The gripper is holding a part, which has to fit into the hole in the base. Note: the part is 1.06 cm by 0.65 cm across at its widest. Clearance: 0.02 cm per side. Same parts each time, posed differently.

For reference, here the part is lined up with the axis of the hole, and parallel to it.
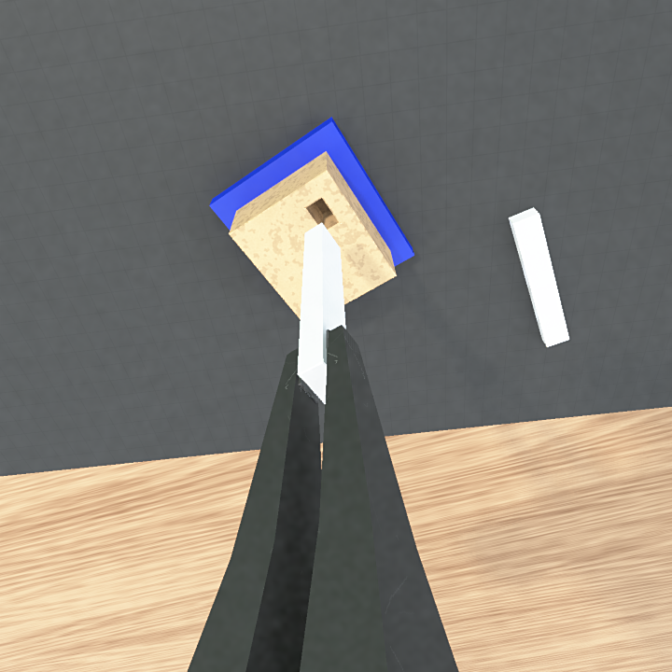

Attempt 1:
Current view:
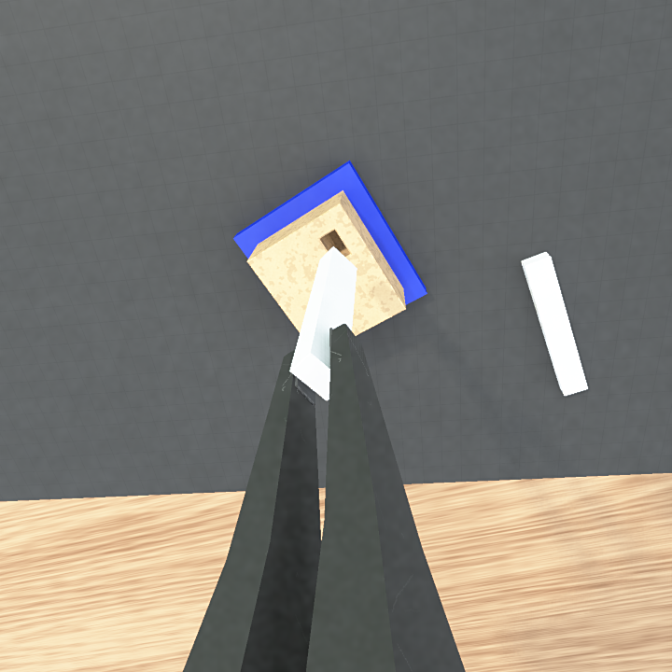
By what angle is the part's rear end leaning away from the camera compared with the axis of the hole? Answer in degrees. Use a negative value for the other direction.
0

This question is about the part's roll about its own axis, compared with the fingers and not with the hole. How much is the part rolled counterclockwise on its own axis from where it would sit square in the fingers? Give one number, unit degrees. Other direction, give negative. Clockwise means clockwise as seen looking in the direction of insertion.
14

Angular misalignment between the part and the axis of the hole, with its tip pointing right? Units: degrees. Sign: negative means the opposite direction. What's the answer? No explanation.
0

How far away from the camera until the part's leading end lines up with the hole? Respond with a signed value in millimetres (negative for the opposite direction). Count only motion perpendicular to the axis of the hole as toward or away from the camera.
2.5

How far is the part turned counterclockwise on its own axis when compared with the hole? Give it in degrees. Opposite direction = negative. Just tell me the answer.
14

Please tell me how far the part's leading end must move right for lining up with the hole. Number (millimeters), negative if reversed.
-2.3

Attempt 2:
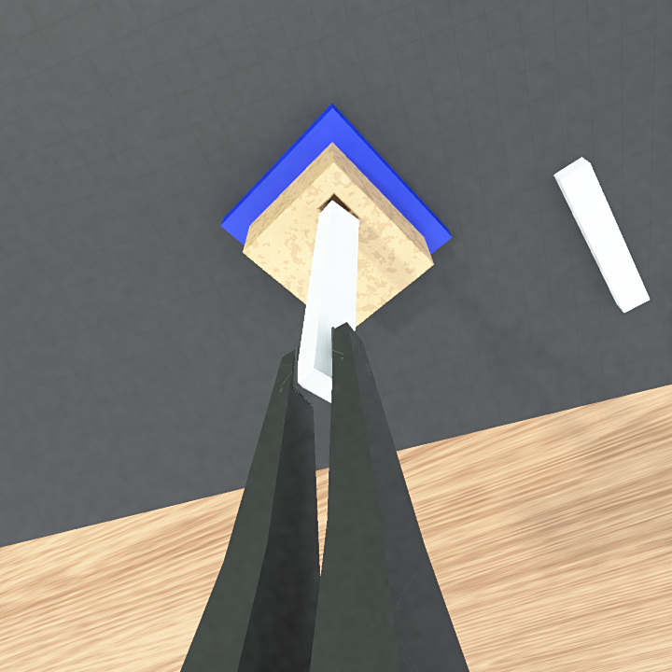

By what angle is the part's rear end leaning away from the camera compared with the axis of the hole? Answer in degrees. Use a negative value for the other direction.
7

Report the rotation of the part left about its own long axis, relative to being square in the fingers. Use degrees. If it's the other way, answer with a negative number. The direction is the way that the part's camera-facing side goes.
19

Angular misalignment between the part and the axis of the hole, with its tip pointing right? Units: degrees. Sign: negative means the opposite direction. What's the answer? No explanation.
5

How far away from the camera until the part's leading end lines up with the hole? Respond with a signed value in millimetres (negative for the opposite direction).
0.0

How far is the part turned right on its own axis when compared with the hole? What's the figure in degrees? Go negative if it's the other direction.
-7

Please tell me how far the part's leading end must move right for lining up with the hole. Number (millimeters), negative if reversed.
0.0
